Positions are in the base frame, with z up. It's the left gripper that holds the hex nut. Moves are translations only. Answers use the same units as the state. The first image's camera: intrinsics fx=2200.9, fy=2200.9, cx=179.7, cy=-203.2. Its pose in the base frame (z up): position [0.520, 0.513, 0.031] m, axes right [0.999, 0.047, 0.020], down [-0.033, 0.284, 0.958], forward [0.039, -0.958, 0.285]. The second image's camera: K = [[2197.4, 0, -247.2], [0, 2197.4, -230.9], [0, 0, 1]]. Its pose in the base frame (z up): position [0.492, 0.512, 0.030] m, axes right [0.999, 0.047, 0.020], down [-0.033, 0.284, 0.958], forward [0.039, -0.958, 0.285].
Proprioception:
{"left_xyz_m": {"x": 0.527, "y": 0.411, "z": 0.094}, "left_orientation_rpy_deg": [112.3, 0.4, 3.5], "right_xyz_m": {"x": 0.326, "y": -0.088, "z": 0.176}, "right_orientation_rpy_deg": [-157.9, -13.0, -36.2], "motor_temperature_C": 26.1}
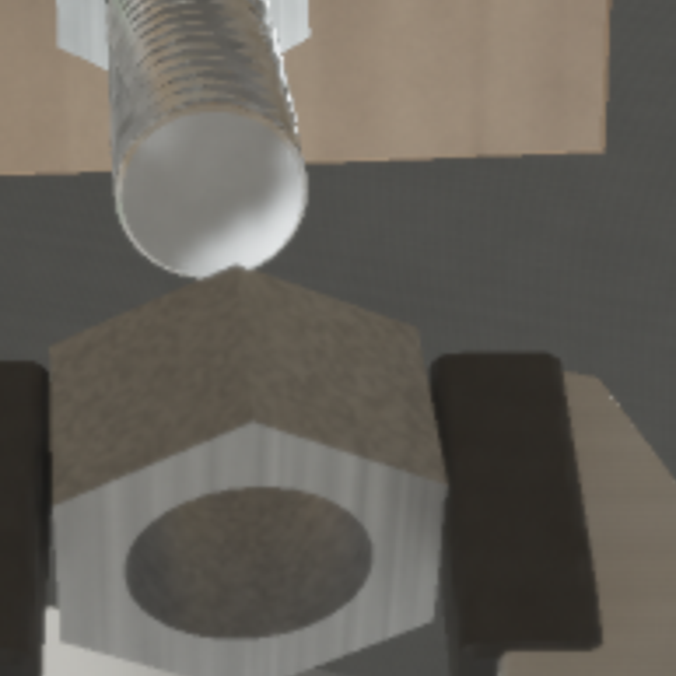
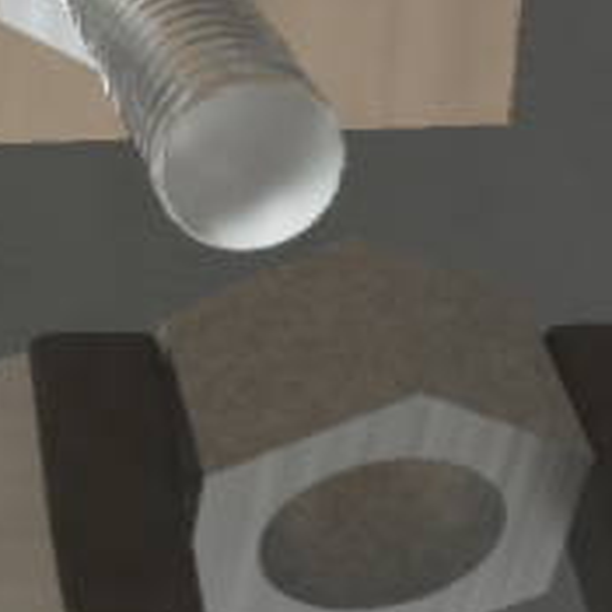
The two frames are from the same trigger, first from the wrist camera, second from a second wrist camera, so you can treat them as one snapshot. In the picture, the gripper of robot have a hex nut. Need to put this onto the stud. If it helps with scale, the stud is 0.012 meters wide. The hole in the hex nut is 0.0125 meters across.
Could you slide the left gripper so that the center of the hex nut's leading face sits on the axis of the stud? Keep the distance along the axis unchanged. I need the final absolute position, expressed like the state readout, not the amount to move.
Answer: {"x": 0.527, "y": 0.411, "z": 0.090}
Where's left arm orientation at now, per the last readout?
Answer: [112.3, 0.4, 3.5]
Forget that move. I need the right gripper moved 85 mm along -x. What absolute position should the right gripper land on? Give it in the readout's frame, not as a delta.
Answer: {"x": 0.241, "y": -0.088, "z": 0.176}
